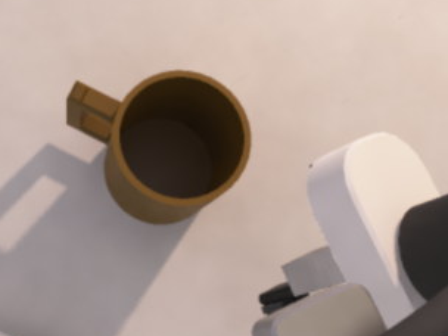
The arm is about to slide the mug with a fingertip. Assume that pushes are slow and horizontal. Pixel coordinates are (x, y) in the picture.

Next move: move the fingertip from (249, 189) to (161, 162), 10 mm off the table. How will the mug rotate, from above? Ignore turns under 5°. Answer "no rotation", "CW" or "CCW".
no rotation
